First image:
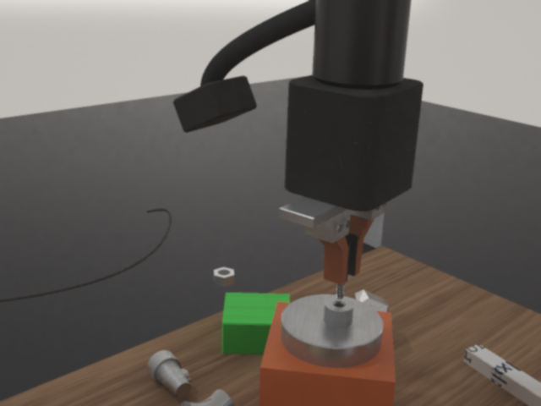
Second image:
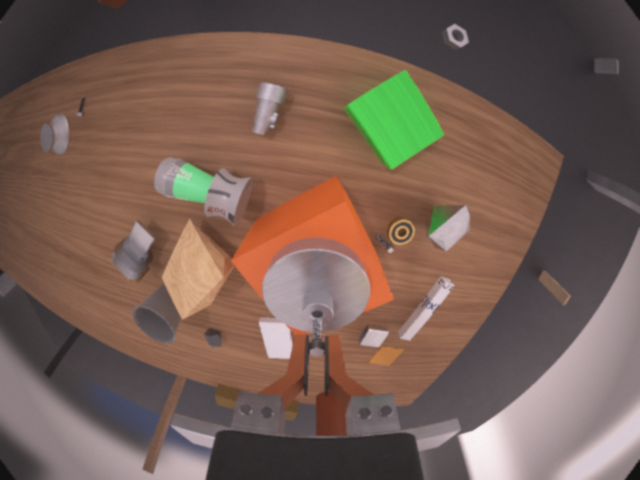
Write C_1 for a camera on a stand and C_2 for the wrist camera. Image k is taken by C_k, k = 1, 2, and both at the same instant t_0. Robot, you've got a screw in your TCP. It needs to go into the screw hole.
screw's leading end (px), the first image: (339, 297)
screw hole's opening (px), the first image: (339, 303)
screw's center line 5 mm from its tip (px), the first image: (340, 290)
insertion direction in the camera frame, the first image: [-0.03, 0.93, 0.36]
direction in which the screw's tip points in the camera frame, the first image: [-0.03, 0.93, 0.36]
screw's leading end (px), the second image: (317, 321)
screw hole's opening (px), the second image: (317, 315)
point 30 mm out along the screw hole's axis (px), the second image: (316, 358)
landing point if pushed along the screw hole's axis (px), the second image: (317, 315)
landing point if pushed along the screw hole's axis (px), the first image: (339, 303)
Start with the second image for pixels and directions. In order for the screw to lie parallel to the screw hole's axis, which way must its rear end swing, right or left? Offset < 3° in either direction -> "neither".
neither
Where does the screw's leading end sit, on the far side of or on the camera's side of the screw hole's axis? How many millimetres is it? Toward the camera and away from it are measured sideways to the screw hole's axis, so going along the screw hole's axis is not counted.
0.0 mm
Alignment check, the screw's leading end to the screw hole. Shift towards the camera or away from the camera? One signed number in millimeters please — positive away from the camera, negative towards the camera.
0.0
